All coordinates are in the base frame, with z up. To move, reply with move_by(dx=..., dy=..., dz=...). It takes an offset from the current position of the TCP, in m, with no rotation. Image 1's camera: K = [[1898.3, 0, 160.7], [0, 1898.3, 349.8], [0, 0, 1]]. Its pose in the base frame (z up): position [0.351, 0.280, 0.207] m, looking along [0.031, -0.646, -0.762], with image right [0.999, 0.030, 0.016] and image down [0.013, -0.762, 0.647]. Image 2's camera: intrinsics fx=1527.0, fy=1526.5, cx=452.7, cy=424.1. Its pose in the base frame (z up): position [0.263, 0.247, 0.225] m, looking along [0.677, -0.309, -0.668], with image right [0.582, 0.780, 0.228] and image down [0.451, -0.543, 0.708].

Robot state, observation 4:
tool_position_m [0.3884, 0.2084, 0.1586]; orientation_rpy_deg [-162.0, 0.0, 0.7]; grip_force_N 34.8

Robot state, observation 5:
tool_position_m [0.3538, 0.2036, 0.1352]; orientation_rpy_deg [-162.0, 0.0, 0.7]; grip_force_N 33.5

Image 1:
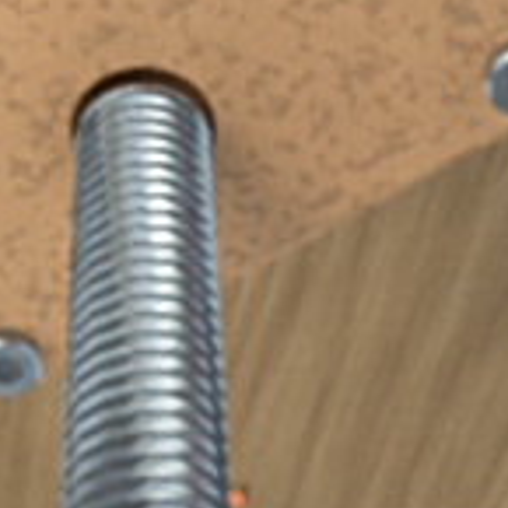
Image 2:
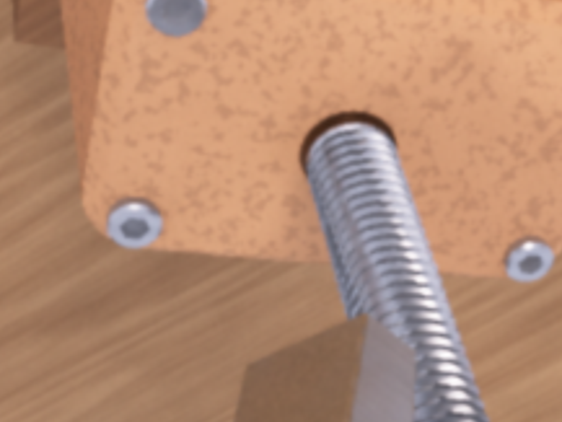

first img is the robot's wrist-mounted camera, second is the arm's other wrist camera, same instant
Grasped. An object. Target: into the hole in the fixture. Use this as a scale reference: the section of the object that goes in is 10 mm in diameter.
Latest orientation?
[-162.0, 0.0, 0.7]
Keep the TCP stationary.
move_by(dx=0.0000, dy=0.0000, dz=0.0000)
